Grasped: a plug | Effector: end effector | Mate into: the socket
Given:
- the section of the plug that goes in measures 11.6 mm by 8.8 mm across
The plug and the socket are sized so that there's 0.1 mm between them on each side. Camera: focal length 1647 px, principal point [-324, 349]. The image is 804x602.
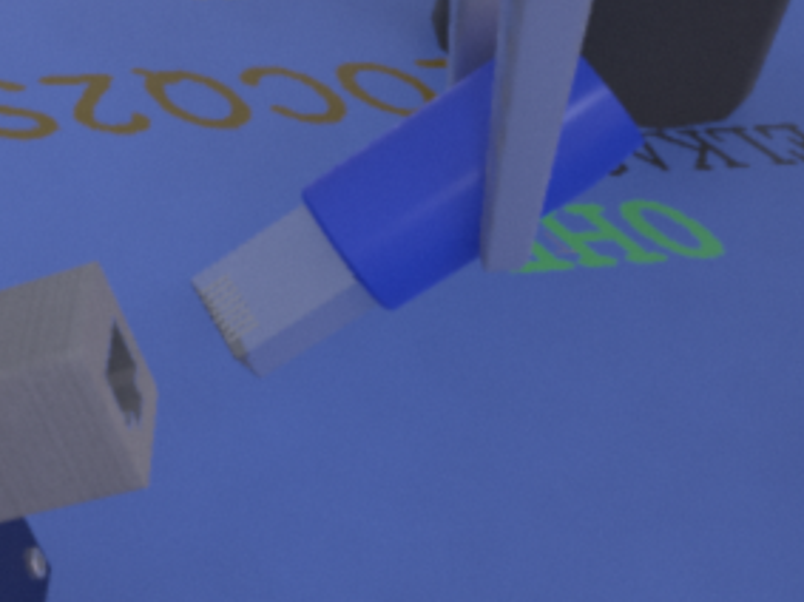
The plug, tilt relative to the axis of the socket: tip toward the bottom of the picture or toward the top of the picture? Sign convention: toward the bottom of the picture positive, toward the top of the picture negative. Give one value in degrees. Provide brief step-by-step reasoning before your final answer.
Tip at [224, 329]
30 mm back along its center line: [472, 168]
If it were straight, that would be at [514, 250]
The difference has a component of 90.8 px toward the top of the picture
At about 9.7 px/mm, that's 90.8 / 9.7 = 9.4 mm
Its rear end leans asin(9.4 / 30) = 18° that way, so its tip points toward the bottom of the picture
Final answer: 18

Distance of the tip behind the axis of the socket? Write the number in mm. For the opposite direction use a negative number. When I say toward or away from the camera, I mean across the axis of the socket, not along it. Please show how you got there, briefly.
Tip at [224, 329], socket at [121, 372]
Gap along the axis ≈ 10.4 mm
Pushed straight in, it lands at [133, 354]
Its miss has a component of 16.7 px away from the viewer
Scale that way ≈ 2.32 px/mm
Offset = 16.7 / 2.32 = 7.2 mm
Final answer: 7.2

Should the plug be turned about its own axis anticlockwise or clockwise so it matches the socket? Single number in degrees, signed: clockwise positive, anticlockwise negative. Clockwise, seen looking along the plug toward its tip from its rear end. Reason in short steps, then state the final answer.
Across its tip, its midline runs from [201, 291] to [247, 369]
Matched to the socket, that would run from [216, 306] to [232, 354]
So it's rolled about 32° anticlockwise
Final answer: 32
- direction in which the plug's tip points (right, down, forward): [-0.72, 0.55, 0.42]
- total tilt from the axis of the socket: 18 degrees
